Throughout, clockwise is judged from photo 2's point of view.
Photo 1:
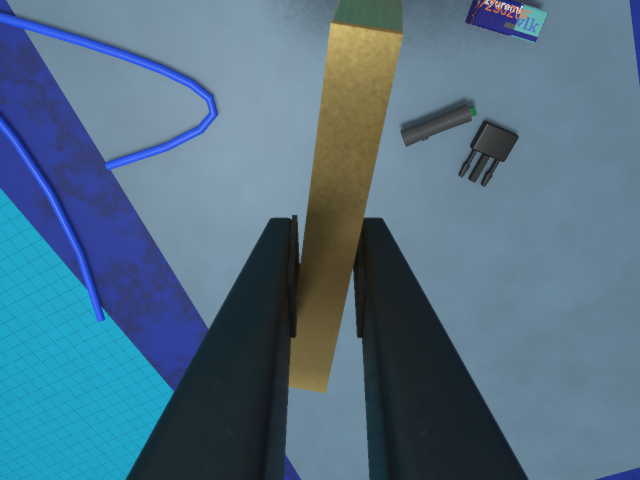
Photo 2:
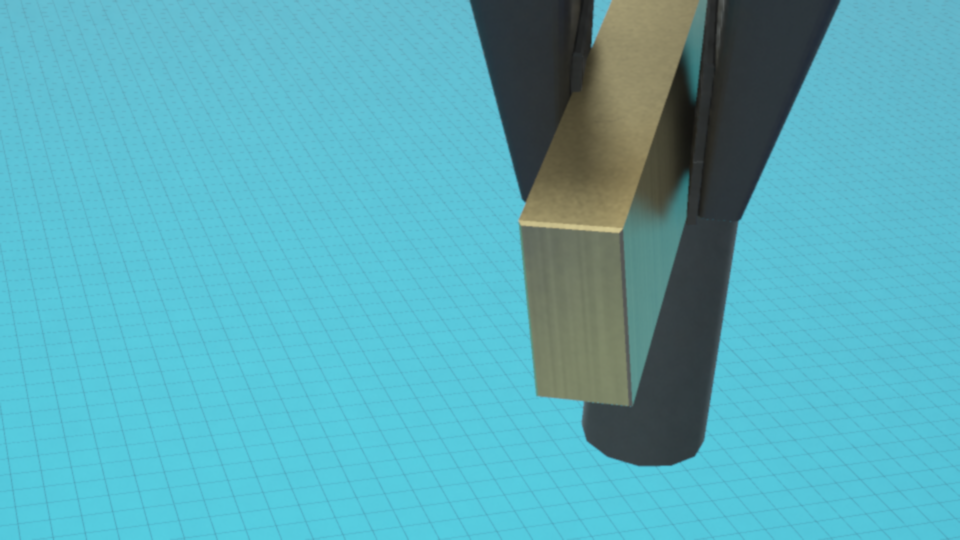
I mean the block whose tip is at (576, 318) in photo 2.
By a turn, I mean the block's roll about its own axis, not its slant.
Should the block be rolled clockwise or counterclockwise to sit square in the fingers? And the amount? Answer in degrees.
6° clockwise
